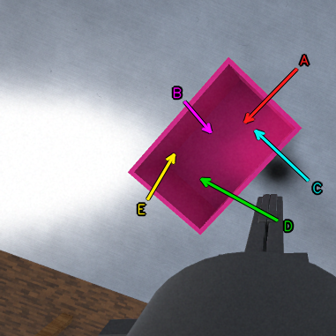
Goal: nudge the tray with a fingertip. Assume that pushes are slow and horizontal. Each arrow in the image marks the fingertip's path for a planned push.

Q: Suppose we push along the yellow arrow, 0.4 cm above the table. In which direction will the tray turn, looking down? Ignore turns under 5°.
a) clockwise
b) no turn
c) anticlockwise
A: a

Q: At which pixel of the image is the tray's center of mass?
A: [224, 147]
